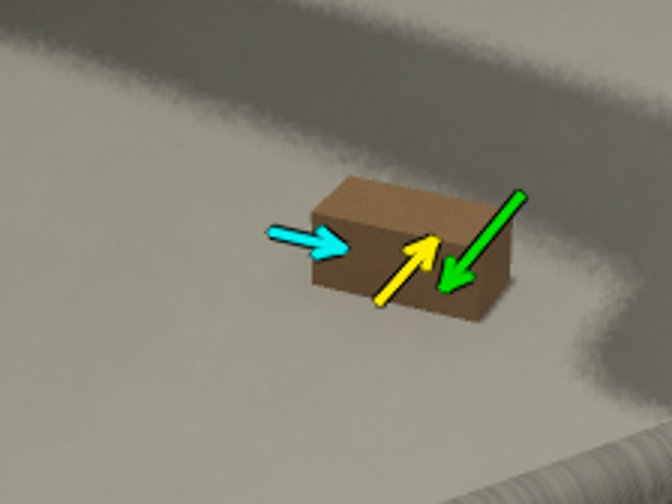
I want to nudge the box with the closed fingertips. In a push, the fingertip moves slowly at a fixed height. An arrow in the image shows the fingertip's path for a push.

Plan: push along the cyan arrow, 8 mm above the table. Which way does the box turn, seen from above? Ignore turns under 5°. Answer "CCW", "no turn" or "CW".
no turn
